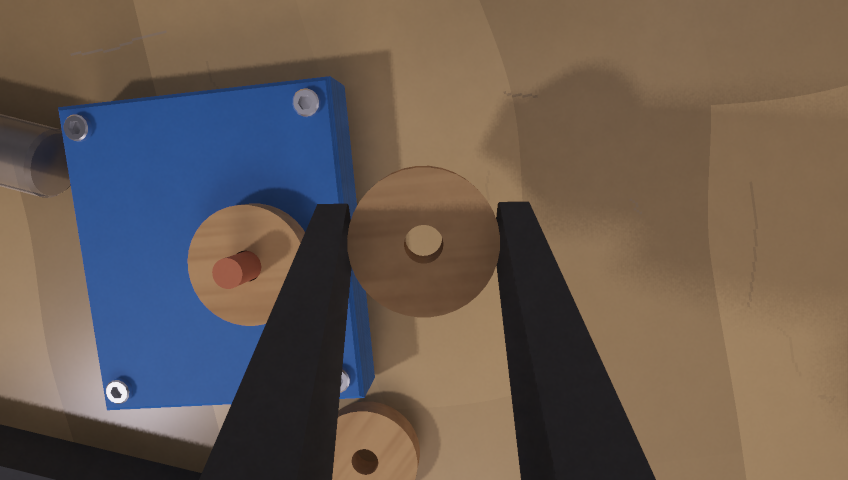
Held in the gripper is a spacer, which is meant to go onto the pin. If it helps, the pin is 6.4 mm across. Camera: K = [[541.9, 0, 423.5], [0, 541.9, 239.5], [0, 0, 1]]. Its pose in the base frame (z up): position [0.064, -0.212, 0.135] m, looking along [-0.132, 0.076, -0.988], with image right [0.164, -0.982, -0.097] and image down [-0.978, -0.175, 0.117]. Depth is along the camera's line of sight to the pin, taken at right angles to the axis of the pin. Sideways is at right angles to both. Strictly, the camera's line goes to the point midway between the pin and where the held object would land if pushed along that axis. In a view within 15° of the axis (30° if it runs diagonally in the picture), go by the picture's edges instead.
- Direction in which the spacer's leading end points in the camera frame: [0.00, -0.19, 0.98]
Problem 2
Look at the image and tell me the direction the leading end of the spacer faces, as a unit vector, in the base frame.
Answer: [0.05, 0.11, -0.99]
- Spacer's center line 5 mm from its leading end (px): (423, 242)
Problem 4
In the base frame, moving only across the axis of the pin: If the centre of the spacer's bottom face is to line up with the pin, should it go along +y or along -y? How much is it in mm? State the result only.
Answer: 39 mm +y
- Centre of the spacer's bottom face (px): (423, 237)
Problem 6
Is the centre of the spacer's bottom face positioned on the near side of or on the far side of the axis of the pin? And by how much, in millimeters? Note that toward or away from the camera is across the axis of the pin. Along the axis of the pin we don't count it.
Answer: 40 mm to the near side
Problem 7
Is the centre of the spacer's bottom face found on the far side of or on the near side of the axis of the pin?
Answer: Near side
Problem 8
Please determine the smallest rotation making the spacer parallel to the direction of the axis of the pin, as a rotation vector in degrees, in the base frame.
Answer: [-6, 3, 0]
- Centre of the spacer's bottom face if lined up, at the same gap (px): (219, 276)
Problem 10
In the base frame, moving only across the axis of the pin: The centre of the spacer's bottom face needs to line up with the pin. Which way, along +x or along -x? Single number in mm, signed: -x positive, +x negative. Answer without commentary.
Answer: 15
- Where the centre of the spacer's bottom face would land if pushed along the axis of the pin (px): (425, 235)
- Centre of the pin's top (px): (227, 273)
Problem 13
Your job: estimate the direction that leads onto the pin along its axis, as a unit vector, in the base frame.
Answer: [0.00, 0.00, -1.00]
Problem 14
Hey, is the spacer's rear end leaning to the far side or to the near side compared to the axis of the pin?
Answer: Near side
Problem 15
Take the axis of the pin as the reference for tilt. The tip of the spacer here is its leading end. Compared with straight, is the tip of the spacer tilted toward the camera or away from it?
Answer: The tip is tilted 3° away from the camera.
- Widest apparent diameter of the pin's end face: 31 px
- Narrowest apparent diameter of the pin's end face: 29 px
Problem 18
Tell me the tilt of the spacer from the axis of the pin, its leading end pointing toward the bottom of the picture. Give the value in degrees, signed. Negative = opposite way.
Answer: -6
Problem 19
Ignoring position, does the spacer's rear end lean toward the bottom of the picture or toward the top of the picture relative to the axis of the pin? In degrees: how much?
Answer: 6 degrees down
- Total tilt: 7 degrees
